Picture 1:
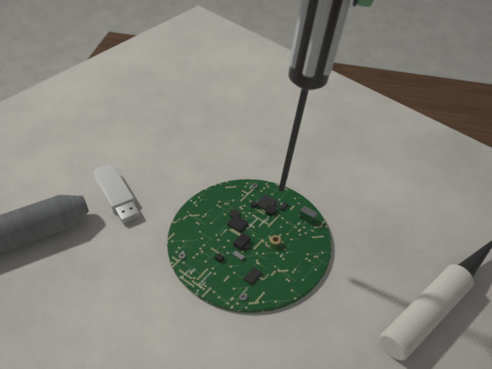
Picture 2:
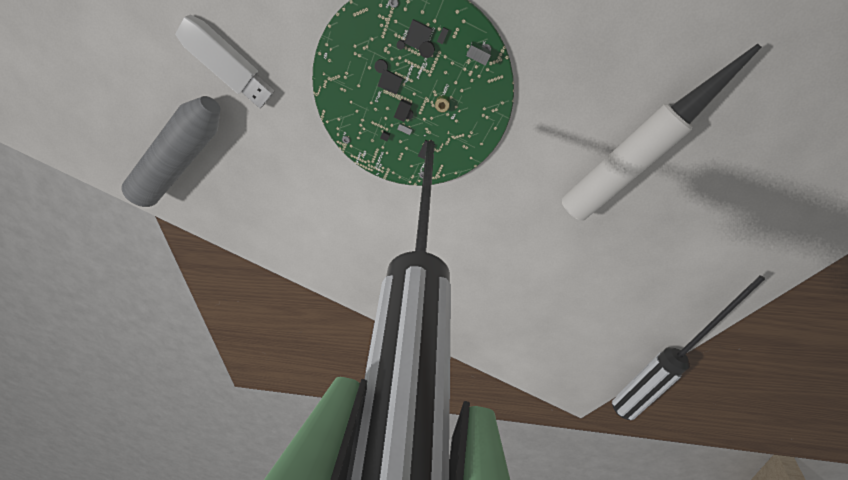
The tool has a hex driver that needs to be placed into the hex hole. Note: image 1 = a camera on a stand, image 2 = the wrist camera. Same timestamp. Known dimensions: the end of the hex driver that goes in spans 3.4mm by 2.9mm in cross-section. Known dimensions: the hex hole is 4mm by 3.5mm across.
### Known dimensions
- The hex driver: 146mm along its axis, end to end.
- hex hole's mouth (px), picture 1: (275, 239)
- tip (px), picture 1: (281, 189)
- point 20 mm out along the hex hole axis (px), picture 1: (277, 218)
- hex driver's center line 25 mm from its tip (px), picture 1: (288, 158)
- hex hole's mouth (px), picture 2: (441, 105)
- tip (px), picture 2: (430, 143)
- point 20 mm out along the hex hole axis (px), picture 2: (437, 121)
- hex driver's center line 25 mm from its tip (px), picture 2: (427, 175)
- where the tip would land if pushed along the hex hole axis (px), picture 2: (442, 104)
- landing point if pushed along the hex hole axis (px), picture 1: (276, 238)
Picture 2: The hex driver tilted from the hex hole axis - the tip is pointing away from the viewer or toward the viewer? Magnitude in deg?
0.9° toward
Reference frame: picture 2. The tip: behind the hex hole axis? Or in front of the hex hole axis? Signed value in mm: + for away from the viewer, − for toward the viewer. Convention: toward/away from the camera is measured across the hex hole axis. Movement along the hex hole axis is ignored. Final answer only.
-1
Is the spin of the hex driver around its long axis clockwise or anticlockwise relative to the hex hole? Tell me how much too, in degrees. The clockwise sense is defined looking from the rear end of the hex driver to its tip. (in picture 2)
Unclear from this view: probably between 2.0° anticlockwise and 36.0° anticlockwise. A closer look or another angle would help.
